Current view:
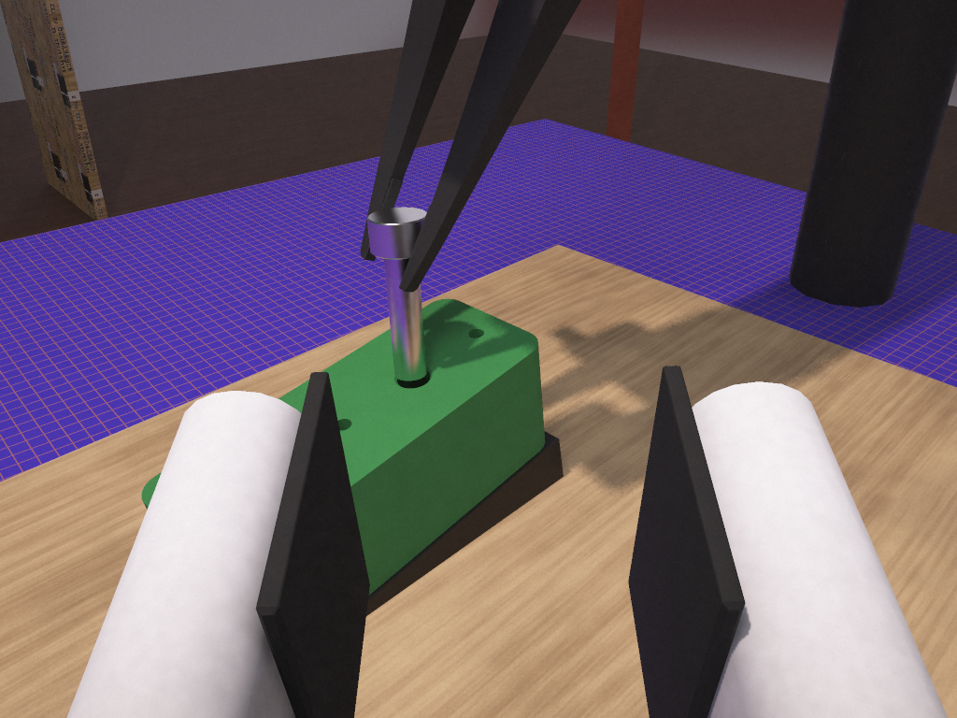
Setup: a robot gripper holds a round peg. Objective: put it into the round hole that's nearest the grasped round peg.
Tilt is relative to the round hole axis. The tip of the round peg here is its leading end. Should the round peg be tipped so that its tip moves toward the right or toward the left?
Its tip should move toward the right.

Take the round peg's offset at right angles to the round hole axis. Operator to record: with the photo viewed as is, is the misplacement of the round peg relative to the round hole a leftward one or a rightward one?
Leftward

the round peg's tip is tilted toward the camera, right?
yes

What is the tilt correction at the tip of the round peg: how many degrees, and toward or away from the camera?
11° away from the camera

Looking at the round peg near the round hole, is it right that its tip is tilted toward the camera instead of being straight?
Yes
